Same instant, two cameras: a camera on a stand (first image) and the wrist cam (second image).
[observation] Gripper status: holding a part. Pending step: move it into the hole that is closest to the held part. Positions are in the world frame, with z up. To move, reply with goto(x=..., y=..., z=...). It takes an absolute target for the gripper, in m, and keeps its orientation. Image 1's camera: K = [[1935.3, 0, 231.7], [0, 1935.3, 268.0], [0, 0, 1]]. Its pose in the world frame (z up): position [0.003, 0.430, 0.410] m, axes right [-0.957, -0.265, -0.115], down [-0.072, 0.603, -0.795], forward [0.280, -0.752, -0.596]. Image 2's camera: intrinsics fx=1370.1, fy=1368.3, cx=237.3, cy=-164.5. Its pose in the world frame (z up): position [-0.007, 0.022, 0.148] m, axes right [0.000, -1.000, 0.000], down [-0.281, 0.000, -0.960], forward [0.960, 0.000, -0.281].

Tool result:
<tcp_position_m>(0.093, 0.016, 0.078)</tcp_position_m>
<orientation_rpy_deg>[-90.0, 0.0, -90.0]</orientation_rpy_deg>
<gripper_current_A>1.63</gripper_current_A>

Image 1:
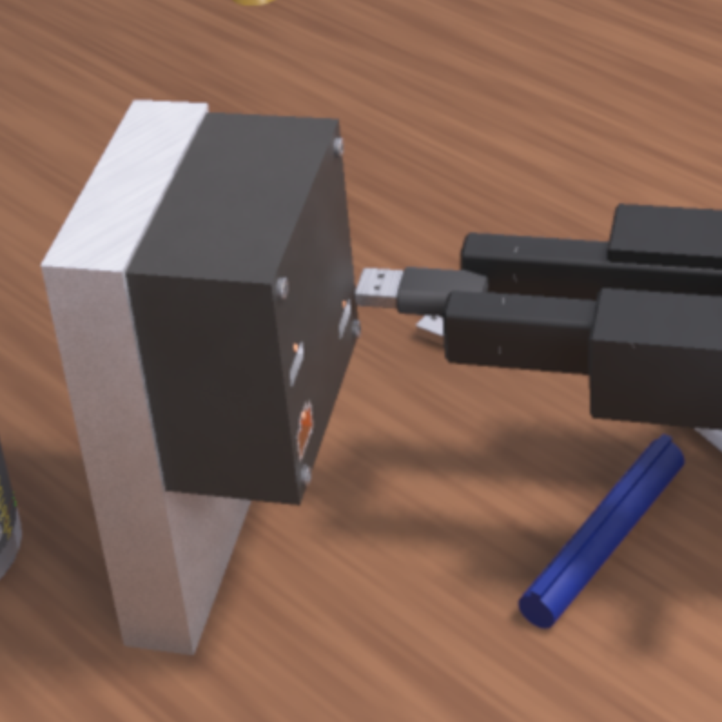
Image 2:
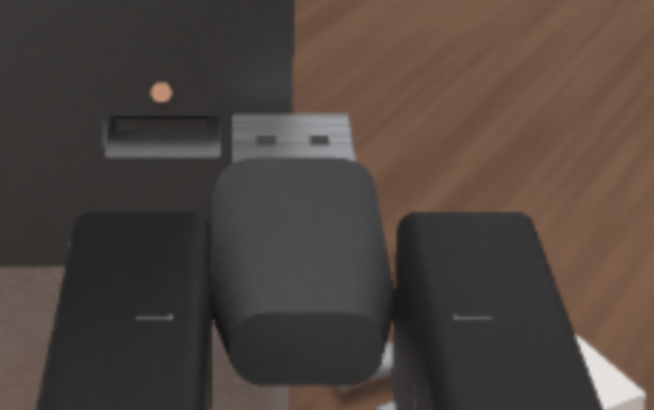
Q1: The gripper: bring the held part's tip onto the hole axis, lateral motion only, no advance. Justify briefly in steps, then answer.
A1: Now at (0.093, 0.016, 0.078)
Move by (0.000, 0.013, -0.001)
x: 0.093 + 0.000 = 0.093
y: 0.016 + 0.013 = 0.029
z: 0.078 - 0.001 = 0.077
Answer: goto(x=0.093, y=0.029, z=0.077)
